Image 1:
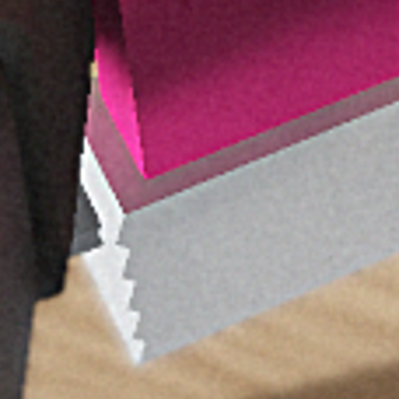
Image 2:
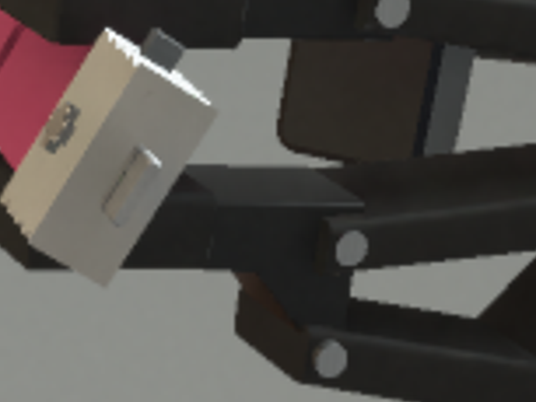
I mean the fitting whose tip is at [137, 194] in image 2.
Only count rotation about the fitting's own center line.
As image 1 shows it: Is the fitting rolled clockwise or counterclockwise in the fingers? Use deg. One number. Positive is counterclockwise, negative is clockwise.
+26
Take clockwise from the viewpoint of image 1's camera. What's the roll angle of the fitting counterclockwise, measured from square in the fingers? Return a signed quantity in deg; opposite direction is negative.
+26
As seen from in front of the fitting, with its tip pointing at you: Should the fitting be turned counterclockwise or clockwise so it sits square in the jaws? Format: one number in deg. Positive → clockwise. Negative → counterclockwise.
-26
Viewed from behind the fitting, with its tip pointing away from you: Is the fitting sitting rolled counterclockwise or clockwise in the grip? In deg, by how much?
26° counterclockwise
